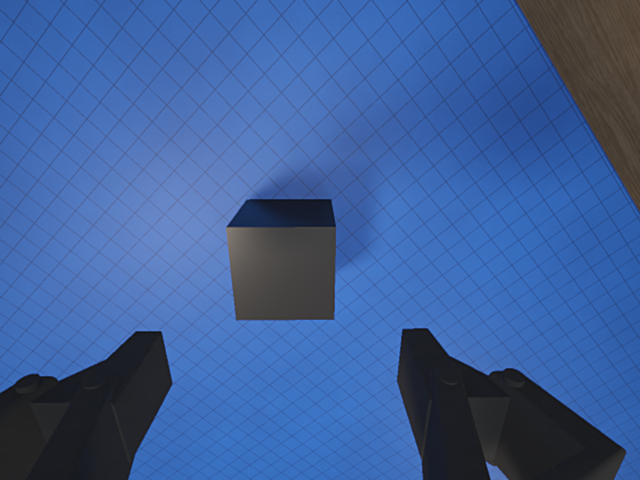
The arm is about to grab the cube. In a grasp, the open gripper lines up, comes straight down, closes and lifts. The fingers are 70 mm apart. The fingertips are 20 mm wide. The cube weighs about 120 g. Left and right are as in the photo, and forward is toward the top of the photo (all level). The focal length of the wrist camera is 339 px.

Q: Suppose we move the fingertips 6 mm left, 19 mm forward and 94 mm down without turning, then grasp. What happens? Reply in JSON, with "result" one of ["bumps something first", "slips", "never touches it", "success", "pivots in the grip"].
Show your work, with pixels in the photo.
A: Open fingertips: [220, 209] and [350, 208]
Their height above the table: 22 mm
Way in: clear.
The fingers overlap it by 29 mm from their tips.
Width at the pads: 50 mm
Once gripped, the pads press on it head-on.
Weight: about 120 g
Center of mass: [287, 255], 23 mm horizontally from the middle of where it's gripped
The pads can hold that.
Answer: {"result": "success"}

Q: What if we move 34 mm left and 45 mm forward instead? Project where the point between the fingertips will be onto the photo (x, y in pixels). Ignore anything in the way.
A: [143, 214]

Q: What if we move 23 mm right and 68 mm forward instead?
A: [372, 119]

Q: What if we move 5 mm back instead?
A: [284, 369]

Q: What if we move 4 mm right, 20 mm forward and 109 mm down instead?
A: [304, 200]

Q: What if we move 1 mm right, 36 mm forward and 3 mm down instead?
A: [282, 242]

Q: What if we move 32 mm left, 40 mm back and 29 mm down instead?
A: [218, 387]

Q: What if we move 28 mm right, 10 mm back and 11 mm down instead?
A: [369, 358]

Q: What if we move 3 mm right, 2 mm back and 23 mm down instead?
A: [298, 317]
